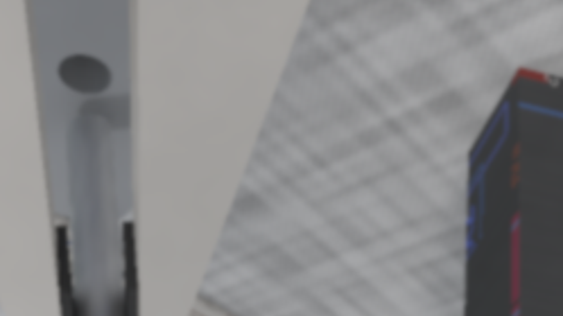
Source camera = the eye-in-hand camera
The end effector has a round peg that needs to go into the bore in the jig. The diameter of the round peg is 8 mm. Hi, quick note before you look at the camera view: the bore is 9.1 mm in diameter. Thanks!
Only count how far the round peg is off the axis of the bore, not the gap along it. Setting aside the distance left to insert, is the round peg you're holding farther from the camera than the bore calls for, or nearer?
Farther
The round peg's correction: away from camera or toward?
Toward the camera.
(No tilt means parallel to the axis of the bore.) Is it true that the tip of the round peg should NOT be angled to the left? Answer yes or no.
yes
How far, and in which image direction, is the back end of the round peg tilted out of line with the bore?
13° to the right
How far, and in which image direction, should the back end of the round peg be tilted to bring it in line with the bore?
13° to the left
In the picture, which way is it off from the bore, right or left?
right
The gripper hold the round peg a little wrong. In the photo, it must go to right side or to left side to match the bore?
Left side
